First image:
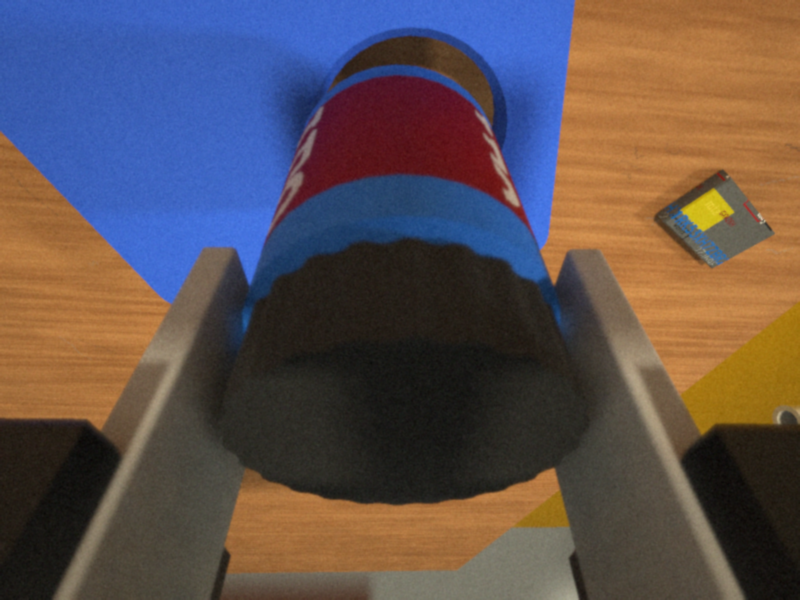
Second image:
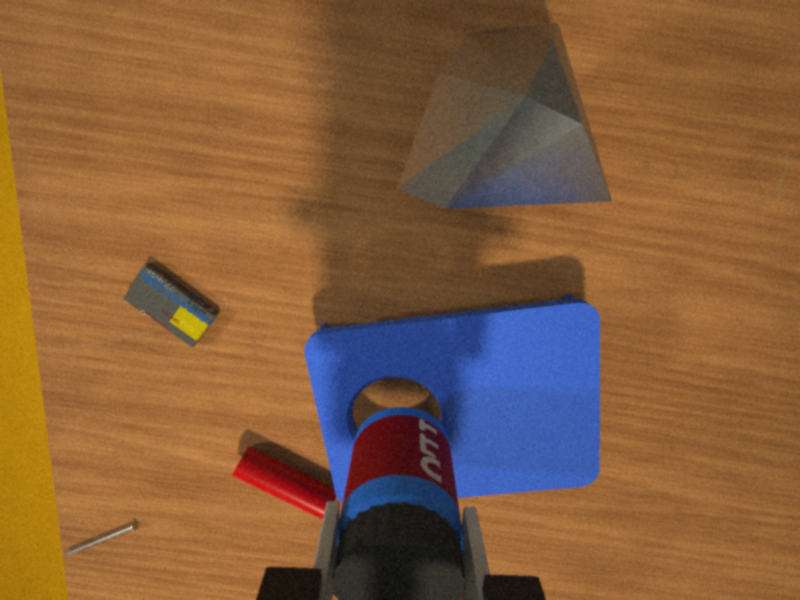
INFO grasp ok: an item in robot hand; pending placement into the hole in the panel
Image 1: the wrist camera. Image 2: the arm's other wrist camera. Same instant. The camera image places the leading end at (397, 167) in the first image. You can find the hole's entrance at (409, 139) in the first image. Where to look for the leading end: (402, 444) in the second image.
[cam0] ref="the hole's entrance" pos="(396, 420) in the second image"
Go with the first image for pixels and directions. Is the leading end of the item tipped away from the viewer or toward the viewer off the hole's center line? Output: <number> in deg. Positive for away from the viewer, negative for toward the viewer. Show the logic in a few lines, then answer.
If it were straight, the item would be seen about 31° from end-on
It's seen about 28° from end-on
Its tail end leans 31 - 28 = 3° toward the viewer, so its leading end points away from the viewer
Answer: +3

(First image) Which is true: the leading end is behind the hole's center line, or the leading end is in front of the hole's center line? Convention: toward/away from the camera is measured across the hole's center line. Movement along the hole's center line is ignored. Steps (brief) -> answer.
The first image: leading end at (397, 167), hole at (409, 139)
The second image: leading end at (402, 444), hole at (396, 420)
Let g be the gap along the axis, d the offset away from the first image's camera, and s the offset to the right in the first image
s ≈ -3.0 mm
In the first image it looks 5.3 mm out along the axis: 0.46 g + 0.89 d + 0.03 s = 5.3
In the second image it looks 9.7 mm out along the axis: 0.55 g - 0.83 d + 0.06 s = 9.7
Solving: g = 15.2 mm, d = -1.8 mm
Answer: in front

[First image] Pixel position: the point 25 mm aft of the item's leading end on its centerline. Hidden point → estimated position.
(399, 240)

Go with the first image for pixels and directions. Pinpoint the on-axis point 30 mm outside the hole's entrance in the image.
(415, 216)

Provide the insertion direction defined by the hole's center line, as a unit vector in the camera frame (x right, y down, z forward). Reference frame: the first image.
[-0.02, -0.75, 0.66]

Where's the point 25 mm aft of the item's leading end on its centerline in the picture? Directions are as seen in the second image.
(401, 489)

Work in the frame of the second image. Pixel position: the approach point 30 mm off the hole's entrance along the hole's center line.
(393, 464)

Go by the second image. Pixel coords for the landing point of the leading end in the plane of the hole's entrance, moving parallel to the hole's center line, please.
(402, 423)

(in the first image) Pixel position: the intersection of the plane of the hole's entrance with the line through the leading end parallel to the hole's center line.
(396, 132)

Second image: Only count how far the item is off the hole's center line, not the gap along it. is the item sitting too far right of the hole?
yes

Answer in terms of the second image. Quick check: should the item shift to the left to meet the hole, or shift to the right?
It should shift to the left.
